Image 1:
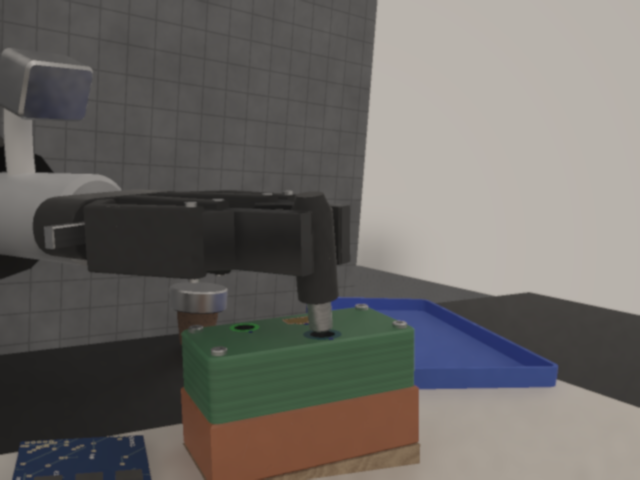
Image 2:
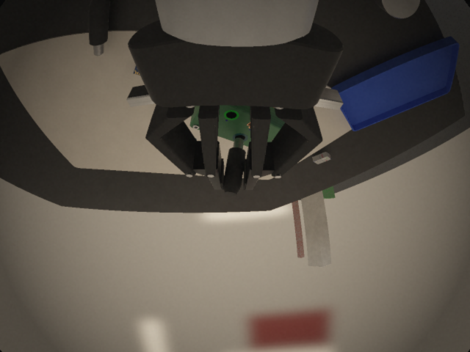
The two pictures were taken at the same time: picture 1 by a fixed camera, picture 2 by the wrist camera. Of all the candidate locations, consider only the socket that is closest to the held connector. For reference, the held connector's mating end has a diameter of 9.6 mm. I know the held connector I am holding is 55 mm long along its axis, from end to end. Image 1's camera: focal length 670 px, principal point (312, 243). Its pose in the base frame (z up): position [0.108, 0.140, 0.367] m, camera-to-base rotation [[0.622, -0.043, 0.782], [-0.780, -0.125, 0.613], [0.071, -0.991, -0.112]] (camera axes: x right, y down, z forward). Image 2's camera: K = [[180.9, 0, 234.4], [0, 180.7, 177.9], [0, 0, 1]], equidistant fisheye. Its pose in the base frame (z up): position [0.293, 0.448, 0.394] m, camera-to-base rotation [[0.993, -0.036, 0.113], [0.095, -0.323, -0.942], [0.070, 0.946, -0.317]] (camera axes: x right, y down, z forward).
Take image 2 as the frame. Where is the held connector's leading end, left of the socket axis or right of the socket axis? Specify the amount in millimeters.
0.9 mm left
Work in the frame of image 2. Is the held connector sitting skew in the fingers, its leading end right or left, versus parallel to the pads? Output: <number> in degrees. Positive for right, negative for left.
8
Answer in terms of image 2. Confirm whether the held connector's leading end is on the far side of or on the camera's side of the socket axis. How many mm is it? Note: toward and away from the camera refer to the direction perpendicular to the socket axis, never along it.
0.0 mm
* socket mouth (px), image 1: (322, 334)
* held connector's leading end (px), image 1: (321, 329)
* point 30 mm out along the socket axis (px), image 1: (321, 260)
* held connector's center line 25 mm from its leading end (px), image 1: (316, 270)
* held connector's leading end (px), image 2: (239, 139)
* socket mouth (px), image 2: (240, 137)
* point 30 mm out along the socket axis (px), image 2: (240, 165)
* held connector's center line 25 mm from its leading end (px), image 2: (235, 162)
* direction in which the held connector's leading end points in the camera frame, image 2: [0.14, -0.92, 0.35]
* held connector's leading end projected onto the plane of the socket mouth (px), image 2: (239, 137)
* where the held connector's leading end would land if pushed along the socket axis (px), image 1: (321, 334)
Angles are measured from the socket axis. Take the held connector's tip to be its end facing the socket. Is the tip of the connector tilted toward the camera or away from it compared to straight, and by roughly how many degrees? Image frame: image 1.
Away from the camera, 7°
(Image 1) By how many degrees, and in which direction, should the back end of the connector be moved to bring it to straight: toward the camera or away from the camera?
7°, away from the camera
